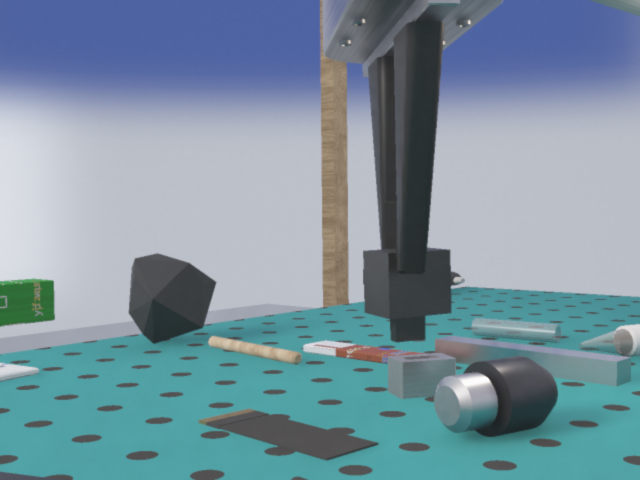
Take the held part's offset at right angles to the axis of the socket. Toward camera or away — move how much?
9 mm toward the camera.

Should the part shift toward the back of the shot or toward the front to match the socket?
Toward the front

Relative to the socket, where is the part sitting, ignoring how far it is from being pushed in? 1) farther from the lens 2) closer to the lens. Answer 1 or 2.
1

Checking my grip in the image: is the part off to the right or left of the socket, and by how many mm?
Left, 5 mm

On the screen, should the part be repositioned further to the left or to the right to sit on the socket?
It should be repositioned further to the right.
